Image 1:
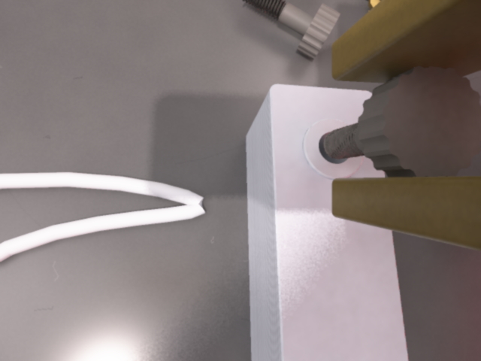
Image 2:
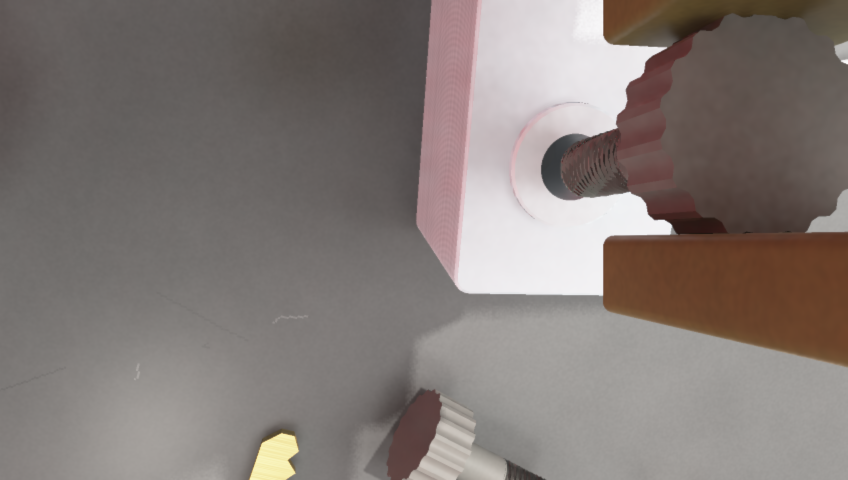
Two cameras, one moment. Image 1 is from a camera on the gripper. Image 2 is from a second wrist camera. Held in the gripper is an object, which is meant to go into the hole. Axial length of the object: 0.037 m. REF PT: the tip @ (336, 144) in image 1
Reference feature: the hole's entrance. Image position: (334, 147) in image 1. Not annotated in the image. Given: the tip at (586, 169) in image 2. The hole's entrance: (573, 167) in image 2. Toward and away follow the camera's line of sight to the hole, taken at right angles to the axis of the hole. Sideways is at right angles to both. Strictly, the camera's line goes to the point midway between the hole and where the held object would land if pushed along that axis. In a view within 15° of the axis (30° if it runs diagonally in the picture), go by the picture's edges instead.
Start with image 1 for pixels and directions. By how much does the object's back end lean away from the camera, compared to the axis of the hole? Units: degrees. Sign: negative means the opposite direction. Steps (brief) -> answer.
Tip at (336, 144)
30 mm back along its center line: (409, 128)
If it were straight, that would be at (407, 87)
The difference has a component of 20.8 px toward the camera
At about 4.39 px/mm, that's 20.8 / 4.39 = 4.7 mm
Its back end leans asin(4.7 / 30) = 9° that way, so its tip points away from the camera
Answer: -9

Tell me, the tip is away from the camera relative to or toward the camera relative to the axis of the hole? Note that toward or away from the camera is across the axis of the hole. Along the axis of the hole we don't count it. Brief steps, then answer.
Image 1: tip at (336, 144), hole at (334, 147)
Image 2: tip at (586, 169), hole at (573, 167)
Let g be the gap along the axis, d the offset away from image 1's camera, and s the offset downward in image 1
s ≈ -0.3 mm
In image 1 it looks 0.9 mm out along the axis: 0.53 g + 0.85 d = 0.9
In image 2 it looks 1.7 mm out along the axis: 0.4 g - 0.5 d - 0.77 s = 1.7
Solving: g = 2.8 mm, d = -0.7 mm
Answer: Toward

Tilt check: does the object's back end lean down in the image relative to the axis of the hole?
Yes
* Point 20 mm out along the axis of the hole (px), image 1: (373, 116)
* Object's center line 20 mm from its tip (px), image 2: (662, 150)
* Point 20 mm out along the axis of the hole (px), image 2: (639, 195)
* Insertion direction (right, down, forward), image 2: [-0.16, -0.26, 0.95]
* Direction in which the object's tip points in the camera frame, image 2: [-0.18, 0.00, 0.98]
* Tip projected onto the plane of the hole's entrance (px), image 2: (578, 166)
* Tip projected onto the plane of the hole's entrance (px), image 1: (332, 148)
